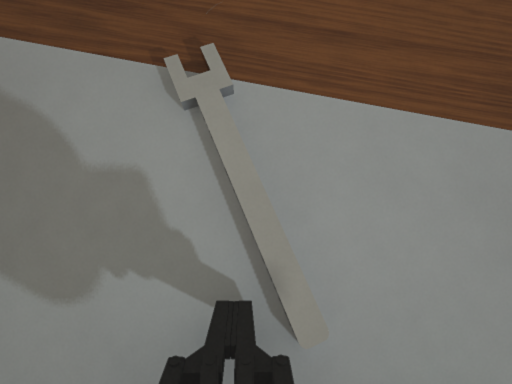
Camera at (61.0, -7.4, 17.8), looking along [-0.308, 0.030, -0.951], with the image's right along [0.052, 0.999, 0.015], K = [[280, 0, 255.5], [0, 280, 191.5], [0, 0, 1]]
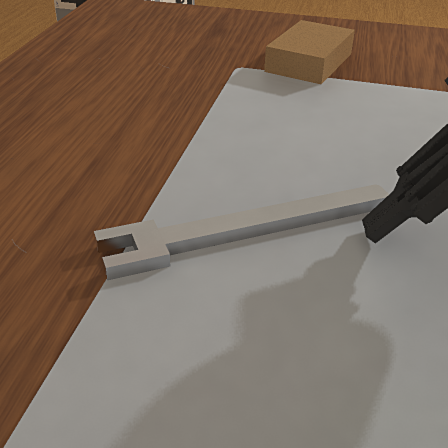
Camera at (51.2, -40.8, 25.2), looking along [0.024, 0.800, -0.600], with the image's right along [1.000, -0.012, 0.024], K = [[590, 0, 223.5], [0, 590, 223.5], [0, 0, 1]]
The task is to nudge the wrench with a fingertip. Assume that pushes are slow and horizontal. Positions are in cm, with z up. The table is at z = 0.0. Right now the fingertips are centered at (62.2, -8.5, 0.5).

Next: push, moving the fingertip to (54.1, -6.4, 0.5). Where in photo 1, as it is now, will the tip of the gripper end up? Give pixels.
(261, 174)

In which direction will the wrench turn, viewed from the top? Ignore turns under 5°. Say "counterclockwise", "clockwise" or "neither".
counterclockwise
